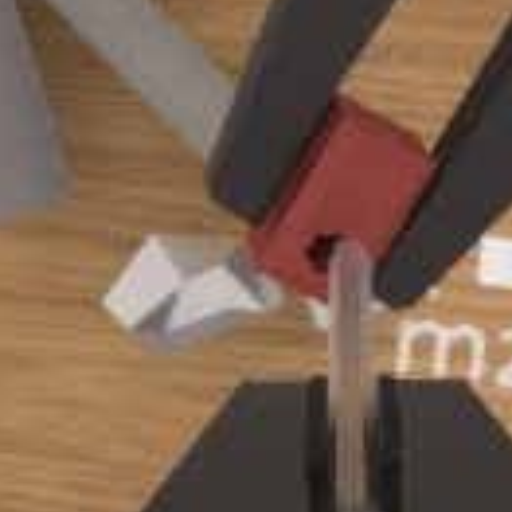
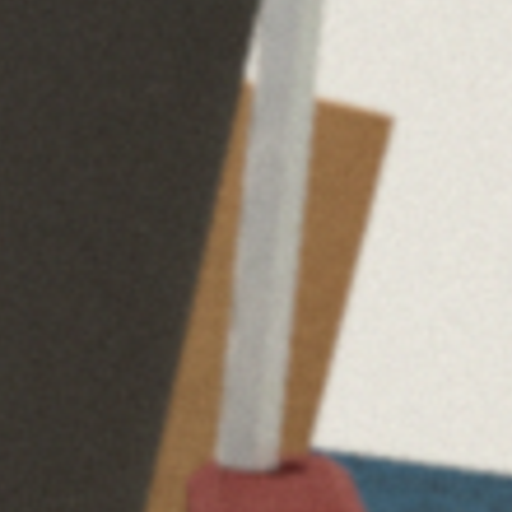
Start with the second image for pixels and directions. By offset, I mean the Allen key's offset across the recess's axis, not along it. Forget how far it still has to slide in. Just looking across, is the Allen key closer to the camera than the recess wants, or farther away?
closer
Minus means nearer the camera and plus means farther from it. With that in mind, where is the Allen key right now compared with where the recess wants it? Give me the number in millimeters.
-1 mm
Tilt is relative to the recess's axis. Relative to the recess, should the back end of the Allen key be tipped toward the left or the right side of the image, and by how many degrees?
Toward the left side, 6 degrees
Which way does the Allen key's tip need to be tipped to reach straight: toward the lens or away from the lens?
Away from the lens, by 3°.
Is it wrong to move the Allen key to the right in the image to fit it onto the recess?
No
